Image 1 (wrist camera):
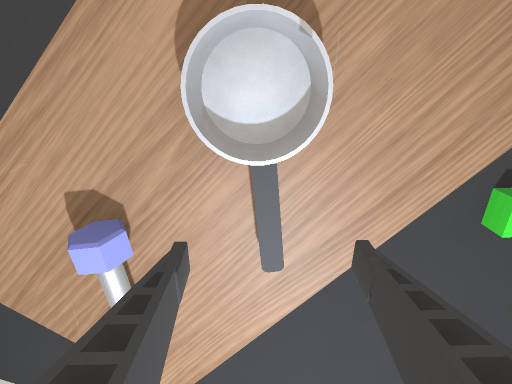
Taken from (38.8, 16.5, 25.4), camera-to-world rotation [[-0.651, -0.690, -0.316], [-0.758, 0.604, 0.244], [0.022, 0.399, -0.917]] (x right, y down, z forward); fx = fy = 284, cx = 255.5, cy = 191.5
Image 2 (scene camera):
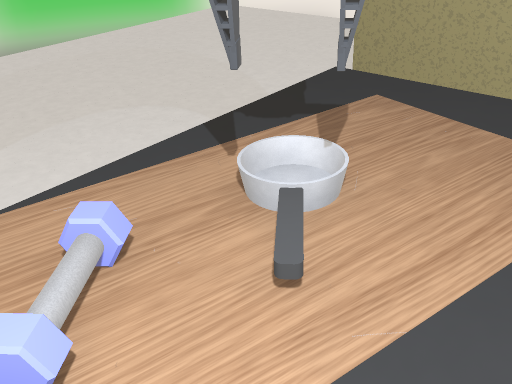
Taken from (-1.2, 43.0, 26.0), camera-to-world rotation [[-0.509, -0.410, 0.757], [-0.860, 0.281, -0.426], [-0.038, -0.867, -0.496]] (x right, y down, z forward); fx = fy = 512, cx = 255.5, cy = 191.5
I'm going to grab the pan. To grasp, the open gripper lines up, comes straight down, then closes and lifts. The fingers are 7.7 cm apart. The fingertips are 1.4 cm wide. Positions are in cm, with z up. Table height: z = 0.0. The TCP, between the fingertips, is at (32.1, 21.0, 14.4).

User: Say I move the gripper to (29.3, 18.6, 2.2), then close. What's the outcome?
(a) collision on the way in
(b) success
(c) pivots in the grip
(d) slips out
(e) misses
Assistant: a

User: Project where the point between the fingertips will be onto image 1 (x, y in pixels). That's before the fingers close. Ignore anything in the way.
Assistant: (302, 175)

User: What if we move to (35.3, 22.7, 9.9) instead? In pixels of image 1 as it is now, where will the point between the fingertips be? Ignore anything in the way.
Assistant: (209, 192)

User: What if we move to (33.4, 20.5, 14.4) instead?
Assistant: (259, 230)
